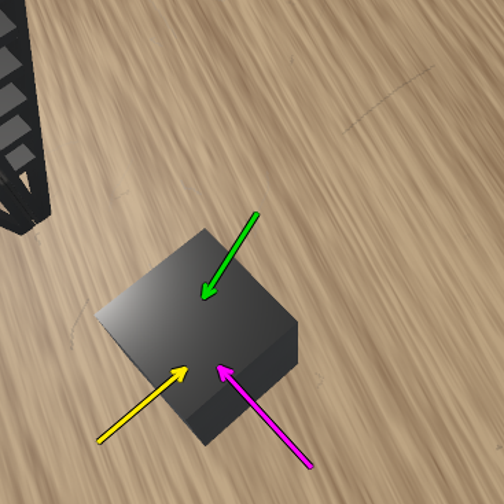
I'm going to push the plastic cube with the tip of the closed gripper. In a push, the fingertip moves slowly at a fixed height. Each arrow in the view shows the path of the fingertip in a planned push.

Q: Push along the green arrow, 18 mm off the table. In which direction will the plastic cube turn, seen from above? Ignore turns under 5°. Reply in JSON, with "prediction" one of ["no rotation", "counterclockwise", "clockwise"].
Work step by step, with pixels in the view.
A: The push goes from [256, 214] to [204, 297].
In the view, it goes mostly down.
The center of mass is at [205, 341].
The push's line passes left of the center of mass.
Pushing down, left of the center of mass, turns it counterclockwise.
Answer: {"prediction": "counterclockwise"}
